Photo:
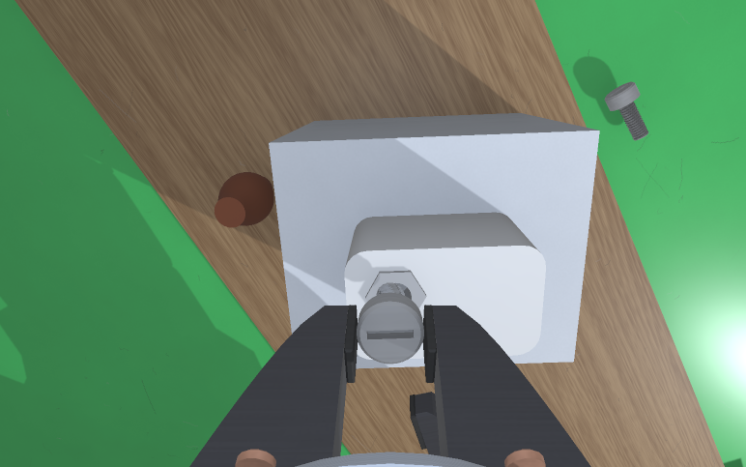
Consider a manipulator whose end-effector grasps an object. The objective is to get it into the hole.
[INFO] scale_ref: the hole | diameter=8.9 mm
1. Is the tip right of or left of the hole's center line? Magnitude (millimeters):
2 mm left

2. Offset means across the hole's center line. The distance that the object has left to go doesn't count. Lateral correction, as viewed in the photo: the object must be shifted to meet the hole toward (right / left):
Right

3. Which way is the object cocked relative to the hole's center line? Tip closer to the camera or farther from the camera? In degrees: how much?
4° farther

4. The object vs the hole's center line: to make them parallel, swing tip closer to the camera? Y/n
Yes

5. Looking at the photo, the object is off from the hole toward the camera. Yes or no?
Yes

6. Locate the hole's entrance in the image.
(395, 297)

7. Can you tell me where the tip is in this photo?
(390, 295)

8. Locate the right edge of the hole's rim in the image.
(411, 297)

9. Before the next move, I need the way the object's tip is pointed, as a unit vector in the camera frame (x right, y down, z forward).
[0.00, -0.31, 0.95]

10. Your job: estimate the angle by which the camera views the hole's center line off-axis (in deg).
23

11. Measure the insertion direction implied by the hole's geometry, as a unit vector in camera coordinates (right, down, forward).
[0.00, -0.37, 0.93]

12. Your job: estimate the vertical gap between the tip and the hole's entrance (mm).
4

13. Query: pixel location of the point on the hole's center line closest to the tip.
(396, 303)

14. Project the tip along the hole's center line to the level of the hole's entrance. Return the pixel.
(390, 290)
